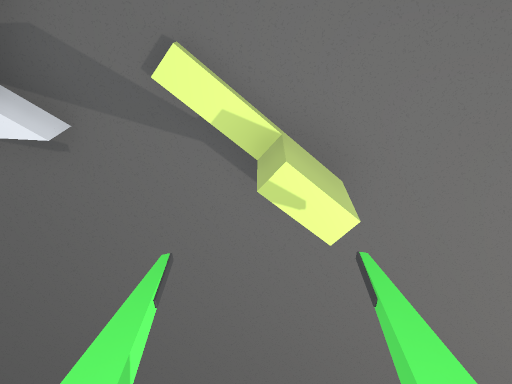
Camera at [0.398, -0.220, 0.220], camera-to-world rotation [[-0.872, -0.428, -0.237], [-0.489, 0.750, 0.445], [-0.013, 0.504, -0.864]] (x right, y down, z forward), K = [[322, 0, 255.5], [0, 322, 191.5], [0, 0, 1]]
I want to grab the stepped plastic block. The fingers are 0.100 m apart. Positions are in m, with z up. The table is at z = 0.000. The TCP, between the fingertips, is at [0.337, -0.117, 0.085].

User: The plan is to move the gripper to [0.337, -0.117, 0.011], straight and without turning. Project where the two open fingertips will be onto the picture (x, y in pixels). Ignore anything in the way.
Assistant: [196, 189] and [330, 187]

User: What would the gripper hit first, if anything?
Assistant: The stepped plastic block

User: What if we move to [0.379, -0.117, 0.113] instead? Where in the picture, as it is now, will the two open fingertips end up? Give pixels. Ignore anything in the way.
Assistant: [70, 262] and [295, 260]

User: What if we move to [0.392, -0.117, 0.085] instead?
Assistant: [72, 215] and [268, 213]
